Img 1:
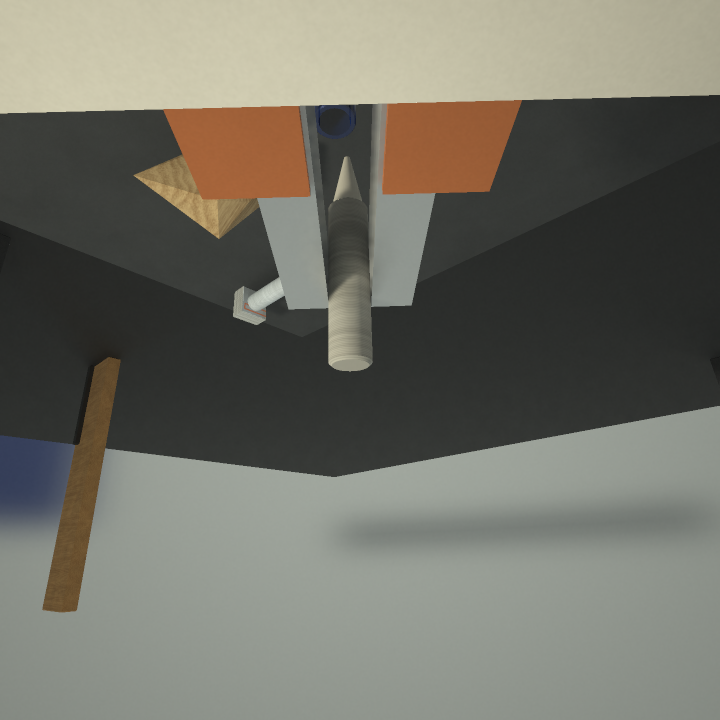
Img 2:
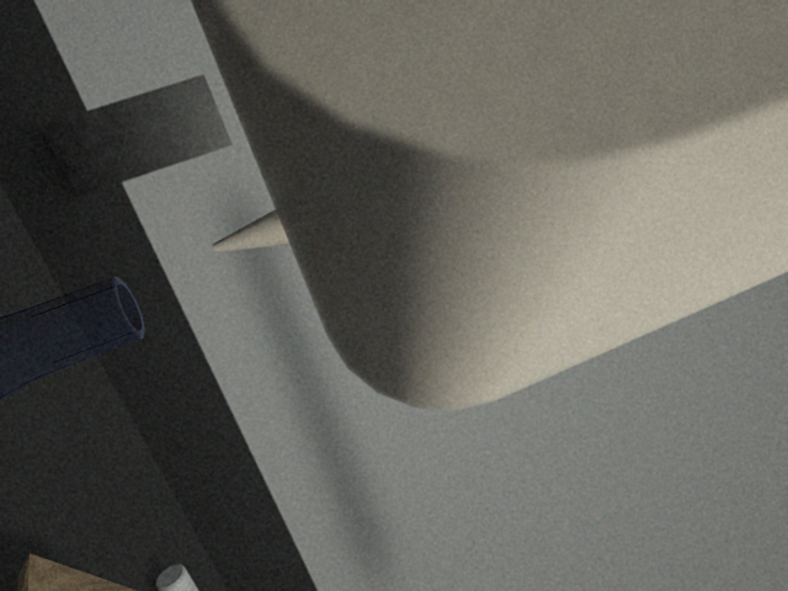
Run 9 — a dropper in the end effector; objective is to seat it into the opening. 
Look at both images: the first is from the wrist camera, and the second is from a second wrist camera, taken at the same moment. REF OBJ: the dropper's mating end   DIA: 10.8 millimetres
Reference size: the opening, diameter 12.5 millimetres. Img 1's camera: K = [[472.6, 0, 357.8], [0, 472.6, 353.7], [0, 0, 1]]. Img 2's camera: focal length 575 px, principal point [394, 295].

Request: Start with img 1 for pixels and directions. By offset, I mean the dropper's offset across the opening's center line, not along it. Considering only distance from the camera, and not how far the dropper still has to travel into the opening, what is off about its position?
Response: It is too close to the camera
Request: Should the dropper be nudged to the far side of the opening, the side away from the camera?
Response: Yes
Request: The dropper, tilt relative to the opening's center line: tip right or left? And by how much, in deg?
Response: Right, 1°
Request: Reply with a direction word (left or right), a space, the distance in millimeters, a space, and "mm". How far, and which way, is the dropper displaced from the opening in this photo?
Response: right 4.1 mm
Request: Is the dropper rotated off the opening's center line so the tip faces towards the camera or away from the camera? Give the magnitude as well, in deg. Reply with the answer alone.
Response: Towards, 4°
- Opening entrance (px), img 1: [334, 122]
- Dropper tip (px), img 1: [347, 158]
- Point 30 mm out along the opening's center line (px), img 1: [336, 182]
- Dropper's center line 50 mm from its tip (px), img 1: [349, 284]
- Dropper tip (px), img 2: [213, 248]
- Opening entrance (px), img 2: [129, 307]
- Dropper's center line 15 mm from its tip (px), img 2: [271, 230]
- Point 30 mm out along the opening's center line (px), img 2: [245, 264]
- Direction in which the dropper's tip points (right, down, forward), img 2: [-0.92, 0.33, -0.21]
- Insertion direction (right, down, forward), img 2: [-0.92, 0.36, -0.16]
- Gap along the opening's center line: 24.4 mm
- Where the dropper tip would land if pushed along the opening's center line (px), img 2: [116, 283]
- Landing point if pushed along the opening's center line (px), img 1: [345, 109]
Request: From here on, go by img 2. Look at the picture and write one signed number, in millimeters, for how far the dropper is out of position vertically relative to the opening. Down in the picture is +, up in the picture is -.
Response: -6.5 mm
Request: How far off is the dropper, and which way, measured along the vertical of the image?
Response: 6.5 mm toward the top
